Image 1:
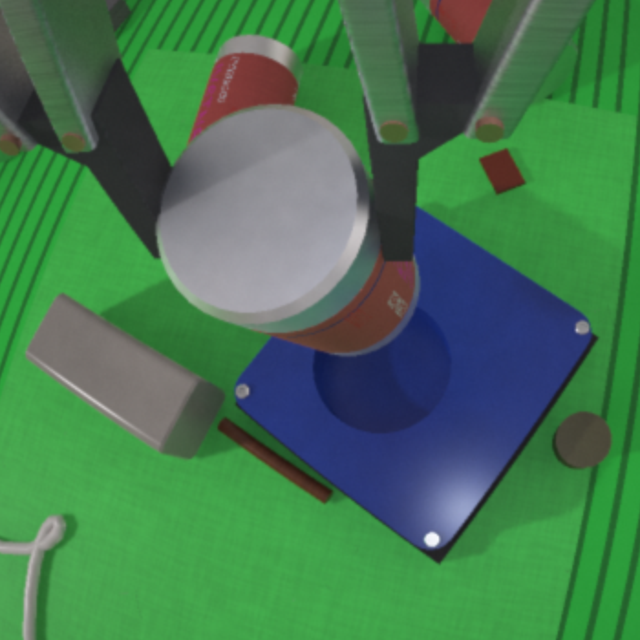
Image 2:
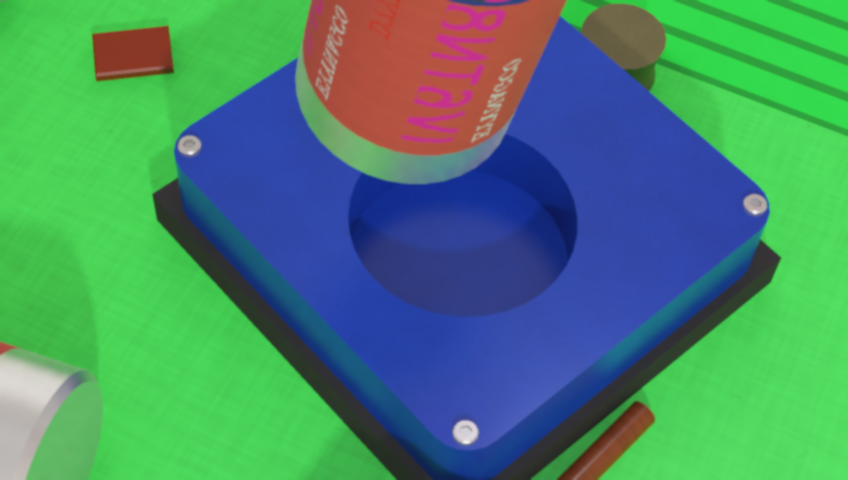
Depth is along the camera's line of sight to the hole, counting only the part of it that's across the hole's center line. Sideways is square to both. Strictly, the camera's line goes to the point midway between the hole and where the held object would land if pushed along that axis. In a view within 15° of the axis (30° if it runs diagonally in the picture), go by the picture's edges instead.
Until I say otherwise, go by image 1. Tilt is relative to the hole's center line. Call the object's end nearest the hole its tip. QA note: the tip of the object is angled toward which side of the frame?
Right
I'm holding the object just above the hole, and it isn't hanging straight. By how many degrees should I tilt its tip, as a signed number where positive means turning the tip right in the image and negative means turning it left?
-7°
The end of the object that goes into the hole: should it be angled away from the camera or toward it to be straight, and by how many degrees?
Toward the camera, 8°
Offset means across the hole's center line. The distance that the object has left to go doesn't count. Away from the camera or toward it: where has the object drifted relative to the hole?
Away from it
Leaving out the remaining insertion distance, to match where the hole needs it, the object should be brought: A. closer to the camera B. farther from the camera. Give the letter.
A
